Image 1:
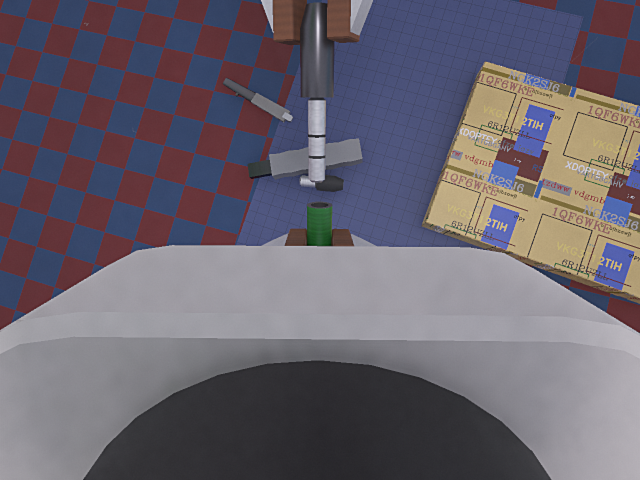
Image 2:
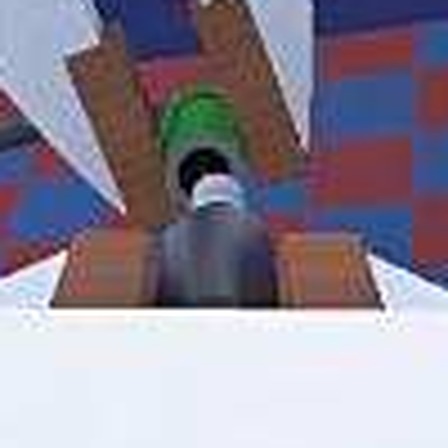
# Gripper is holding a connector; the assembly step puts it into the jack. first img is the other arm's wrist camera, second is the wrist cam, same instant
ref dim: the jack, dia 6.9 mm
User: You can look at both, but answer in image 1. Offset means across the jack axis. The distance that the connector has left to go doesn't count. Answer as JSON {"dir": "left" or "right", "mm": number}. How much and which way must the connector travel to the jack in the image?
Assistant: {"dir": "right", "mm": 1.2}
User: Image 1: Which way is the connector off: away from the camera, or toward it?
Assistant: away
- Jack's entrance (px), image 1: (319, 205)
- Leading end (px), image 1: (316, 181)
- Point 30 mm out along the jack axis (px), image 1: (320, 123)
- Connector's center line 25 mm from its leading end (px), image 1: (317, 112)
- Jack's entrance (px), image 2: (204, 174)
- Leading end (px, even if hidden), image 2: (218, 198)
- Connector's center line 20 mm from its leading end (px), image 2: (217, 236)
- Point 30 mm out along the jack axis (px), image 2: (201, 228)
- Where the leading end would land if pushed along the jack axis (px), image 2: (218, 184)
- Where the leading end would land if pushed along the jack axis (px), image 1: (316, 203)
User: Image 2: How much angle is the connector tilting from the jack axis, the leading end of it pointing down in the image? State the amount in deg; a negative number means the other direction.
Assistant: 0
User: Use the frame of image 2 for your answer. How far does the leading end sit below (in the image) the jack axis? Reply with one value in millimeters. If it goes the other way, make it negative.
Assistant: 1.2
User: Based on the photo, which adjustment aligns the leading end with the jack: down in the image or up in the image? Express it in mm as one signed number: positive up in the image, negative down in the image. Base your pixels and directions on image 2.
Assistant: 1.2
